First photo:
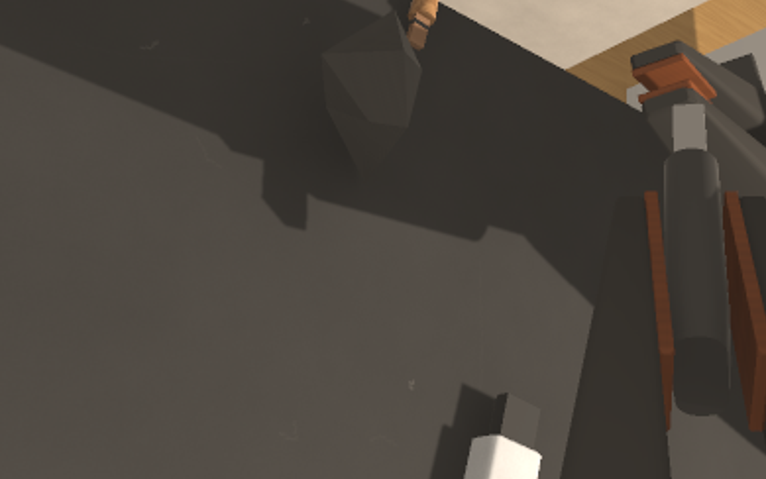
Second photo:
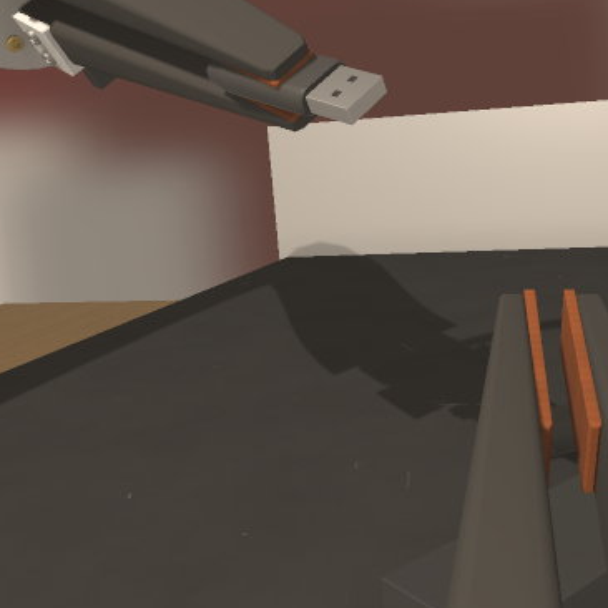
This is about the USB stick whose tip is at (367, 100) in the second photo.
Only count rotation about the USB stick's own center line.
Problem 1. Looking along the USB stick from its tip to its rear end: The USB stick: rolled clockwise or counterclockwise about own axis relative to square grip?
clockwise
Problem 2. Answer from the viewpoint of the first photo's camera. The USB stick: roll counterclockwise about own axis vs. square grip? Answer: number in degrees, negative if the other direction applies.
5.9
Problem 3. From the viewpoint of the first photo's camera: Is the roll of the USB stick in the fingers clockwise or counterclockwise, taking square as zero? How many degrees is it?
counterclockwise, 5.9°
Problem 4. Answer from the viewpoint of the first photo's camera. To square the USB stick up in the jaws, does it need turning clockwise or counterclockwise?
clockwise
